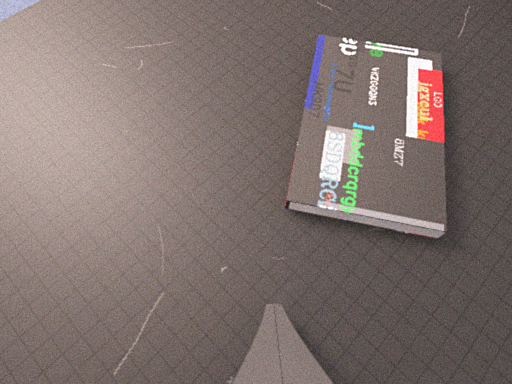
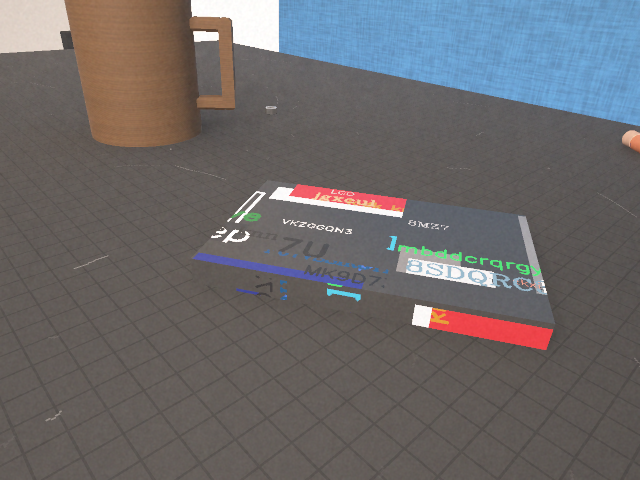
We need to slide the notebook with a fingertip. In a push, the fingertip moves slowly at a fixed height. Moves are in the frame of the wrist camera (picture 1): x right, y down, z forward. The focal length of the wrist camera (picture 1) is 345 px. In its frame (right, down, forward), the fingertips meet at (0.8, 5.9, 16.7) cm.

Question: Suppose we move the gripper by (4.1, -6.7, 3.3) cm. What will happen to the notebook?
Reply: It slides along with almost no turn.

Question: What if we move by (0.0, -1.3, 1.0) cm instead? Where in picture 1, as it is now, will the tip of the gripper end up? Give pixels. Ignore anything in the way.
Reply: (272, 282)

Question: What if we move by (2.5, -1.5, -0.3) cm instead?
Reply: (326, 284)
